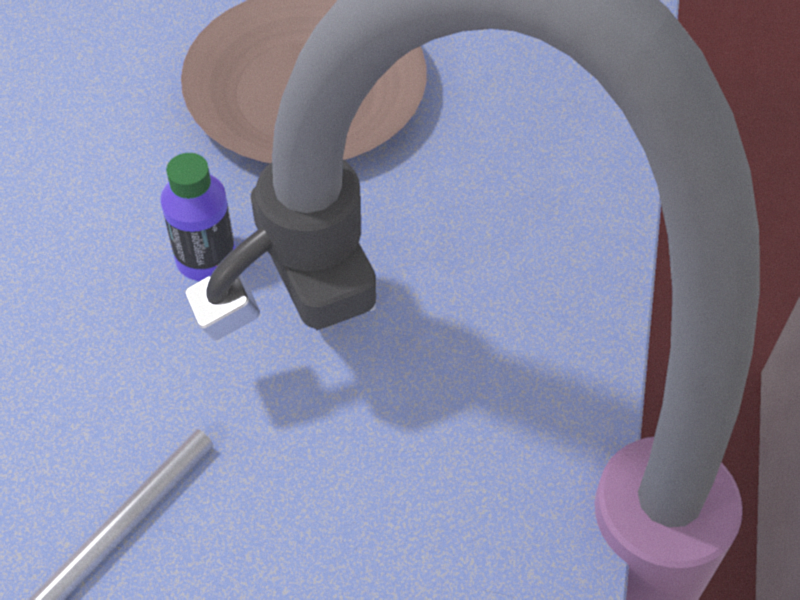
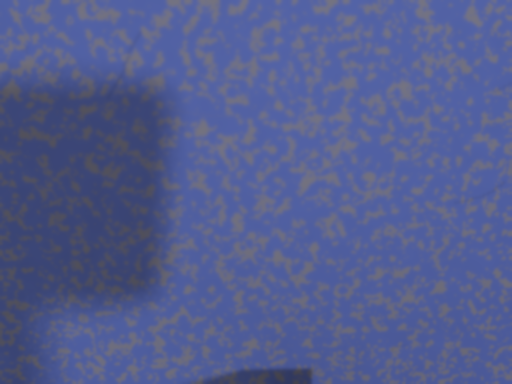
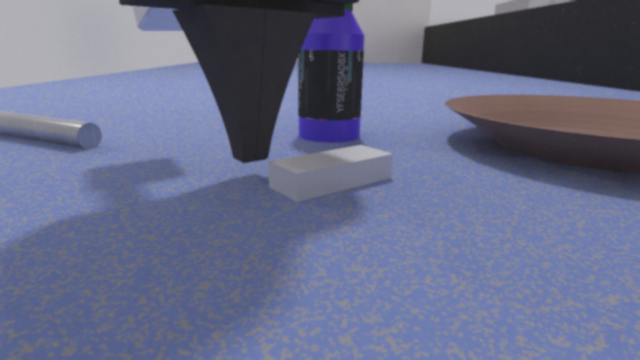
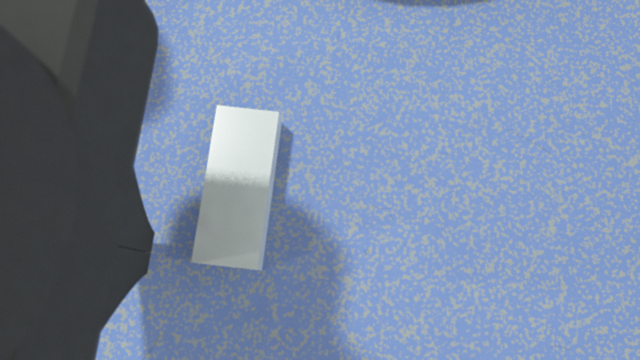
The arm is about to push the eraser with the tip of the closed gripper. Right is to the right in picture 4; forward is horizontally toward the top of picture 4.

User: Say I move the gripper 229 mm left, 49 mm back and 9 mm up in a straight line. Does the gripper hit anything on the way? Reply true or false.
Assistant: false
